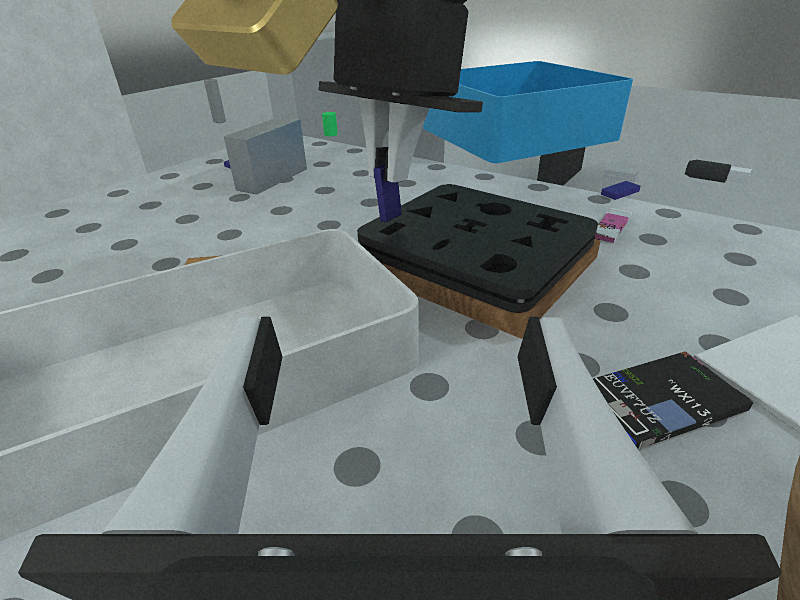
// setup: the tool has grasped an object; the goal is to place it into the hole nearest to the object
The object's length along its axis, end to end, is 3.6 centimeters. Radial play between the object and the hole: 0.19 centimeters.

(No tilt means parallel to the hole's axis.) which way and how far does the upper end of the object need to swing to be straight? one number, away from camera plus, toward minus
-4.0°
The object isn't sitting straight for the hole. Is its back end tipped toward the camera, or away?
Away
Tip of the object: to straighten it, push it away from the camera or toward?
Away
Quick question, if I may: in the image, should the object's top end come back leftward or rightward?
It should come back 4.5° rightward.
